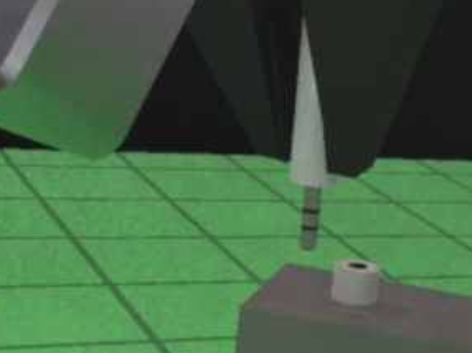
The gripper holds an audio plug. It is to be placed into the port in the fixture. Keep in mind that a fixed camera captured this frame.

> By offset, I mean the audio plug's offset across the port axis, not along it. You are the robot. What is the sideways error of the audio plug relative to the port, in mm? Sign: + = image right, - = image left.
-10.5 mm
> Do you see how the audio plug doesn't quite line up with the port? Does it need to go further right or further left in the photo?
It needs to go further right.
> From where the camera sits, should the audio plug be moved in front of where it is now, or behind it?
behind
